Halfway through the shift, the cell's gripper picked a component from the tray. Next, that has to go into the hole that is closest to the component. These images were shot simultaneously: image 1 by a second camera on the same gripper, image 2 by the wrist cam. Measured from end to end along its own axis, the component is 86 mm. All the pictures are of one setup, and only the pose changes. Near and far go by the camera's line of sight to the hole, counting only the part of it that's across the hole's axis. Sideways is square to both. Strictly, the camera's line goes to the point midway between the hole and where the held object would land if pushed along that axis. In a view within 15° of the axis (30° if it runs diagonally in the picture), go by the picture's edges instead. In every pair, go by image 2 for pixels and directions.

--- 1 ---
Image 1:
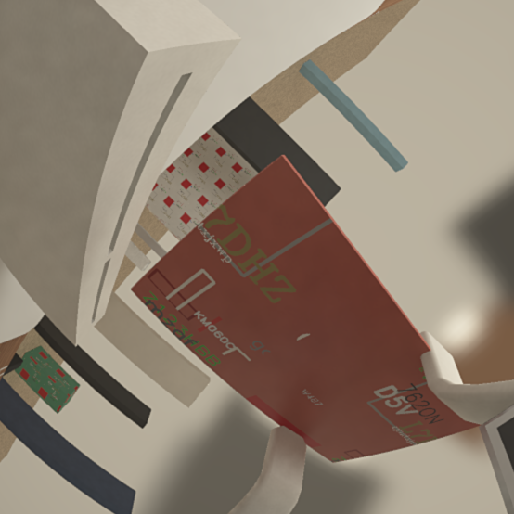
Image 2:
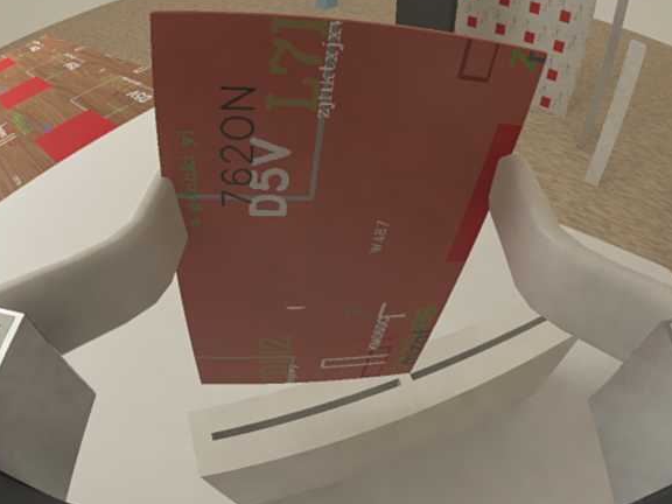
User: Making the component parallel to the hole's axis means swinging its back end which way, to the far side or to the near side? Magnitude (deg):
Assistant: near side, 2°
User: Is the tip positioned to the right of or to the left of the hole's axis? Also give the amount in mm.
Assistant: right, 1.4 mm
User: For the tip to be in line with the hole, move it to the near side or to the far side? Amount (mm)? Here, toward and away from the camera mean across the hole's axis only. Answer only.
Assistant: near side, 3.1 mm
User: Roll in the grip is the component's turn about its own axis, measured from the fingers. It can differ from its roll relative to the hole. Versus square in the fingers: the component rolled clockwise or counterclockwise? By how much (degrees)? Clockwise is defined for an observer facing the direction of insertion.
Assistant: counterclockwise, 10°

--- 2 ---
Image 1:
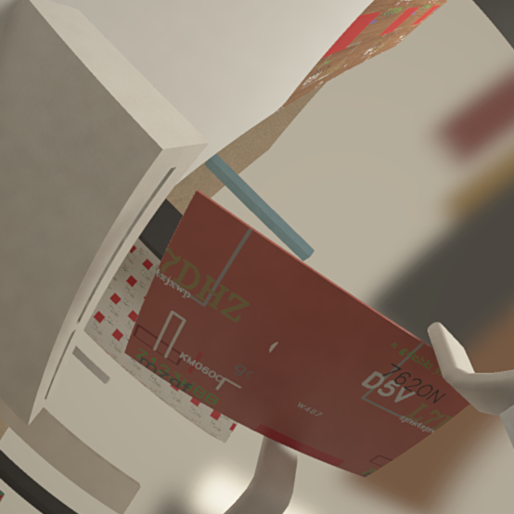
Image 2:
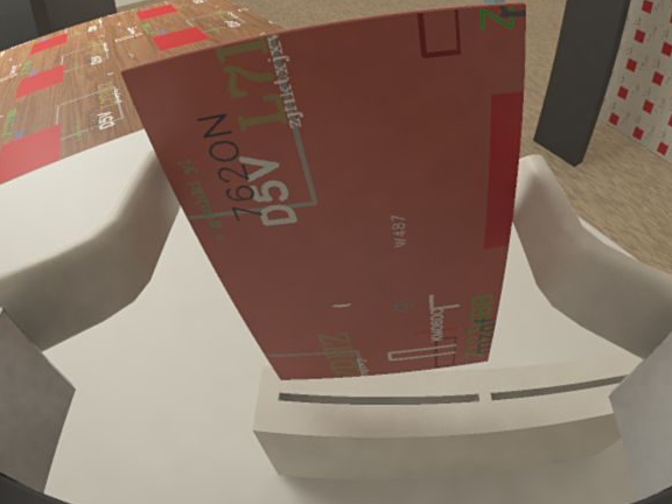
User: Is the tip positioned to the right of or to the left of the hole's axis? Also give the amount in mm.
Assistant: left, 0.8 mm
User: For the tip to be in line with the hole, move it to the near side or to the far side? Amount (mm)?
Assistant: near side, 3.3 mm
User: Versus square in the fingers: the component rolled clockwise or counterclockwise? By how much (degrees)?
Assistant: 0°

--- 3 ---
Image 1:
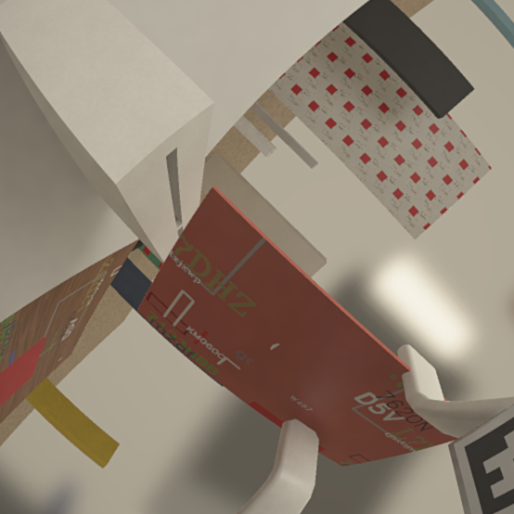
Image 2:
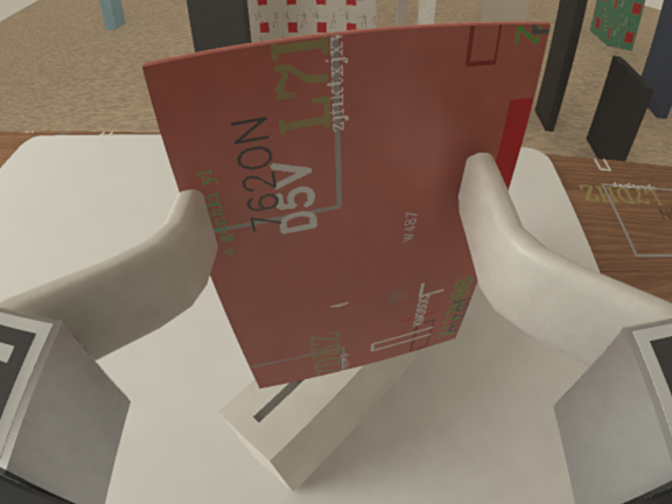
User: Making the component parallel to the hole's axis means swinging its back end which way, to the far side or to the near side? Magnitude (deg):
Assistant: 0°
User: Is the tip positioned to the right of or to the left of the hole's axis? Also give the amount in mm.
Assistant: right, 9.8 mm
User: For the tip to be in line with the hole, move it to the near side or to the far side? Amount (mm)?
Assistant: far side, 7.8 mm
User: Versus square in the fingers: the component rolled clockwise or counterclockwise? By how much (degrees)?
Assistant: counterclockwise, 16°

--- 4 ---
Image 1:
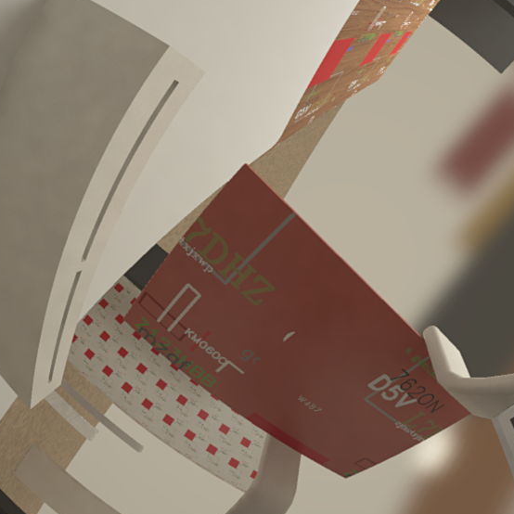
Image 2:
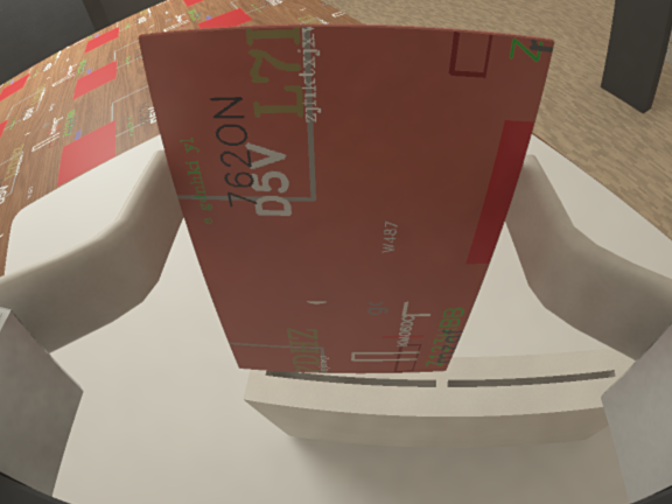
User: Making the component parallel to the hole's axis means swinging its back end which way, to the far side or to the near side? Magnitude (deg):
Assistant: near side, 2°
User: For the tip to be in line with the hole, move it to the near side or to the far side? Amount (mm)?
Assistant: far side, 7.3 mm
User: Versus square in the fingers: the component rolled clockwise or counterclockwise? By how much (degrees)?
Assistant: 0°

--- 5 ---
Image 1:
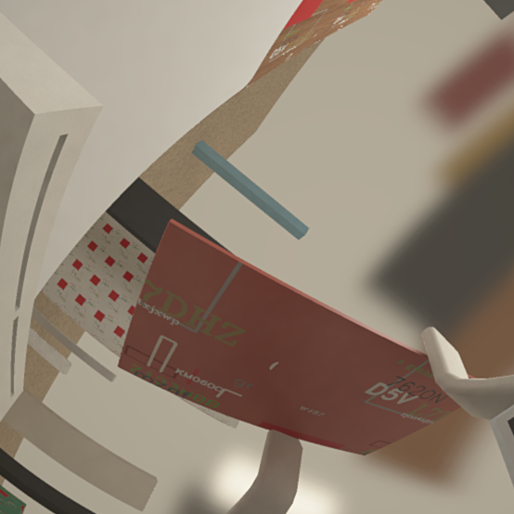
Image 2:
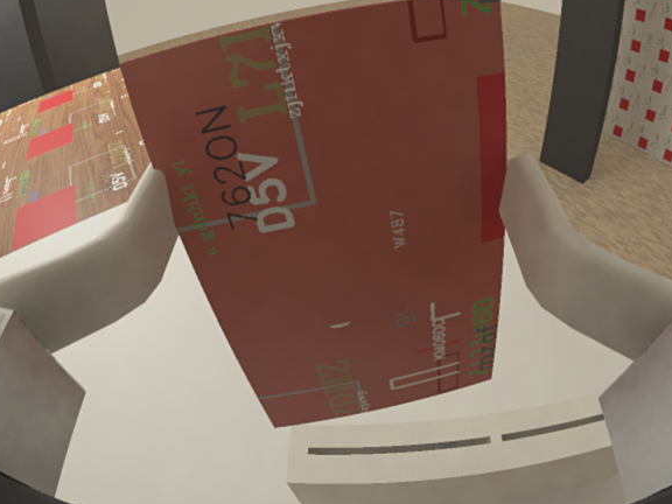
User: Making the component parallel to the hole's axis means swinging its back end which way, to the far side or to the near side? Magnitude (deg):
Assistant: near side, 6°
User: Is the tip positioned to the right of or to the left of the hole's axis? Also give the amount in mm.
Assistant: left, 5.2 mm
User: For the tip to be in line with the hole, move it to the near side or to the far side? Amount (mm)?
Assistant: far side, 0.9 mm
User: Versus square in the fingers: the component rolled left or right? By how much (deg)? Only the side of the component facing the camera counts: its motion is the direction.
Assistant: right, 8°
